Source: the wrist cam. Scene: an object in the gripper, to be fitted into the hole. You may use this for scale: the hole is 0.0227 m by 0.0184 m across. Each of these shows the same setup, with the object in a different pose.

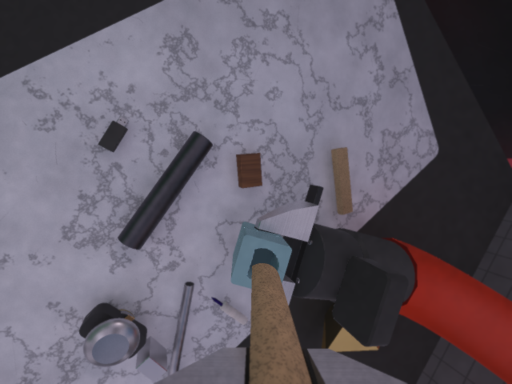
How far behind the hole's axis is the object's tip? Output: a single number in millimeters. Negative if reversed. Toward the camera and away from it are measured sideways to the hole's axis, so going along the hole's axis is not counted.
-1
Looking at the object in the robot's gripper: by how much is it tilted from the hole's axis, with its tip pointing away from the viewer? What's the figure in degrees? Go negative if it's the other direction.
2
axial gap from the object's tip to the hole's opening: 27 mm

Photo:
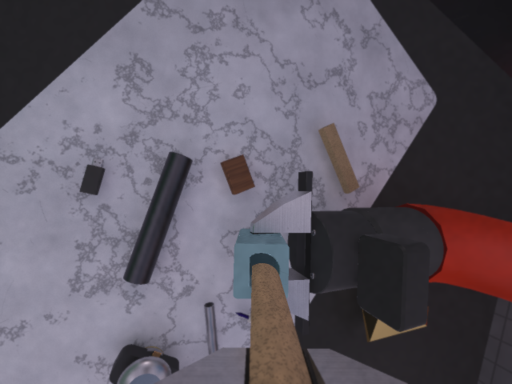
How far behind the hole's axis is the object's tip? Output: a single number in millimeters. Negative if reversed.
0
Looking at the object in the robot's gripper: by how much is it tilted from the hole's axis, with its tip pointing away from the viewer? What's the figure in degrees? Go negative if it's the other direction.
0
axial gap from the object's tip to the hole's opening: 15 mm

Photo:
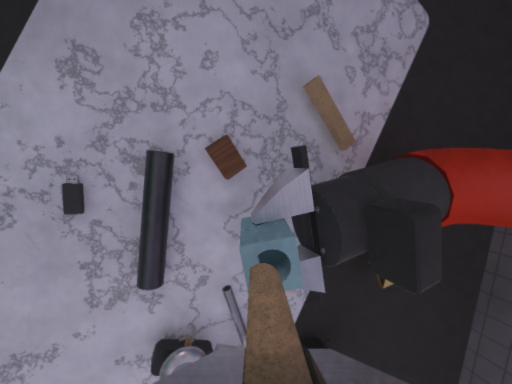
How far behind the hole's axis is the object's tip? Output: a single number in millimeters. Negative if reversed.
1
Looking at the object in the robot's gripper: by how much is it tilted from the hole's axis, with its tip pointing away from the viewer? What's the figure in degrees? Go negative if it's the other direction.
10
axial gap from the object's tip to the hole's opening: 11 mm

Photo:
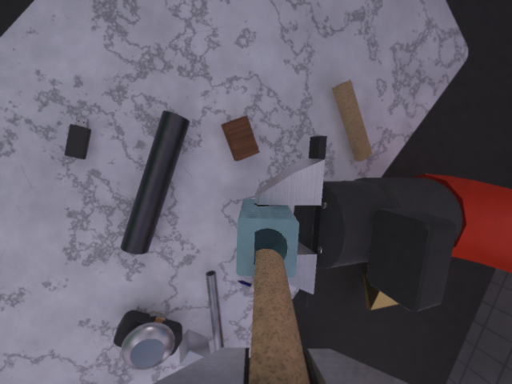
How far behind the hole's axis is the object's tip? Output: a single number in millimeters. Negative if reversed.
8
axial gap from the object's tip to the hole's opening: 4 mm

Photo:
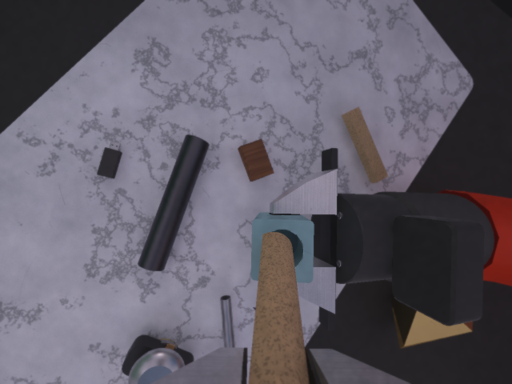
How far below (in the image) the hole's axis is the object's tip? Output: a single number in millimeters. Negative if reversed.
-2
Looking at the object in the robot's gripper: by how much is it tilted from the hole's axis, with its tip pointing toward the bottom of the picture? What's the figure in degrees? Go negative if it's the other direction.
-21
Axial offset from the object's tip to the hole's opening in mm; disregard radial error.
Can't tell exactly when looking along the axis: probably 2 to 16 mm. A side view would settle it.

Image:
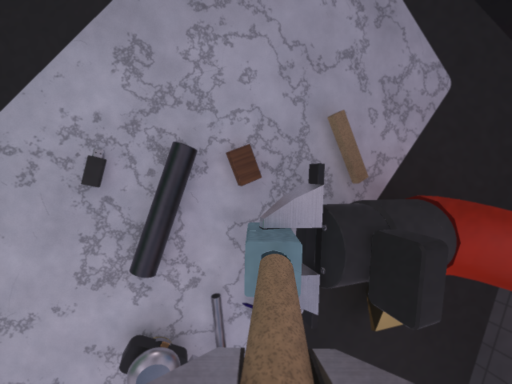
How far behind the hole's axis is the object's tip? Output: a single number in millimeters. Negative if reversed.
-4
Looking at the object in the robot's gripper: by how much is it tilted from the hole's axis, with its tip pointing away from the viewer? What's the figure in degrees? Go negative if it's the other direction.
-1
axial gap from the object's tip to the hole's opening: 11 mm
